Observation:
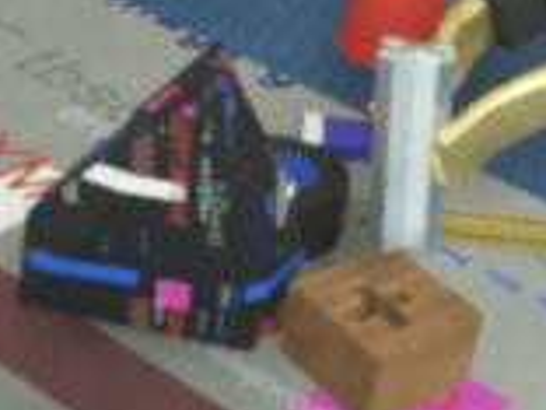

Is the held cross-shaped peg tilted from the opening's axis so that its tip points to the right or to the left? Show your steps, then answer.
Tip at (403, 243)
50 mm back along its center line: (416, 61)
If it were straight, that would be at (437, 72)
The difference has a component of 23.2 px to the left
At about 4.12 px/mm, that's 23.2 / 4.12 = 5.6 mm
Its back end leans asin(5.6 / 50) = 6° that way, so its tip points to the right
Answer: Right
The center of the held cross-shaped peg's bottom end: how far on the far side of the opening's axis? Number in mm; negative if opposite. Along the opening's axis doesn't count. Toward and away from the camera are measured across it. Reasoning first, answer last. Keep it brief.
Tip at (403, 243), opening at (380, 301)
Gap along the axis ≈ 21.2 mm
Pushed straight in, it lands at (390, 306)
Its miss has a component of 2.9 px nearer to the camera
Scale that way ≈ 2.15 px/mm
Offset = 2.9 / 2.15 = 1.3 mm
Answer: -1.3
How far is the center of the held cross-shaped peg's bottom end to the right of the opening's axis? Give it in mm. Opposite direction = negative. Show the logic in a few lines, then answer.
Tip at (403, 243), opening at (380, 301)
Gap along the axis ≈ 21.2 mm
Pushed straight in, it lands at (390, 306)
Its miss has a component of 10.8 px to the right
Scale that way ≈ 3.64 px/mm
Offset = 10.8 / 3.64 = 3.0 mm
Answer: 3.0
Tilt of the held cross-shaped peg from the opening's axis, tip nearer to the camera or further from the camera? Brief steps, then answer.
If it were straight, the held cross-shaped peg would be seen about 57° from end-on
It's seen about 63° from end-on
Its back end leans 63 - 57 = 6° further from the camera, so its tip points nearer to the camera
Answer: Nearer
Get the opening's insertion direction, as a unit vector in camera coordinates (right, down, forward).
[-0.21, 0.84, 0.50]
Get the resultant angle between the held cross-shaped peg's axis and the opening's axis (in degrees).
9°
